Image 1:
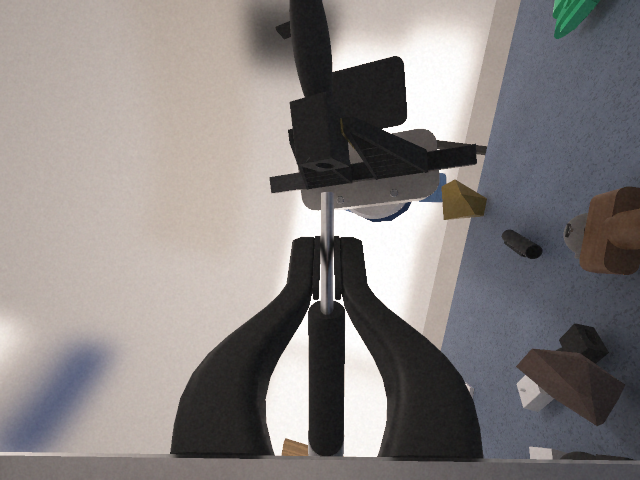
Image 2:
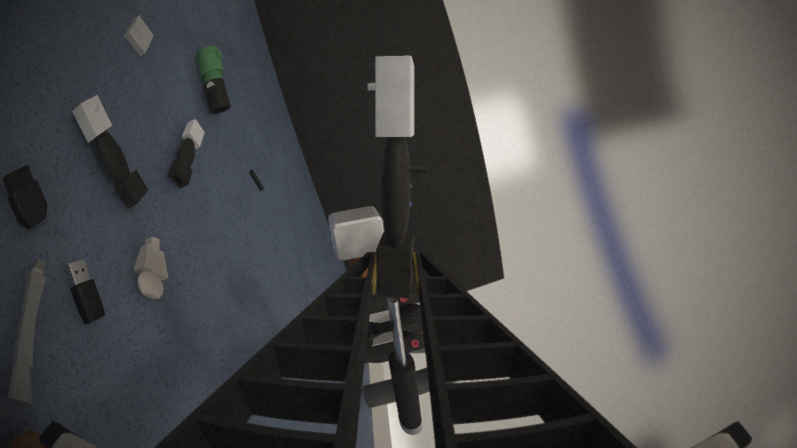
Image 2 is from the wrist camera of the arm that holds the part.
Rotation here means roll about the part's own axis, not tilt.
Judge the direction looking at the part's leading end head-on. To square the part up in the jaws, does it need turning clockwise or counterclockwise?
clockwise
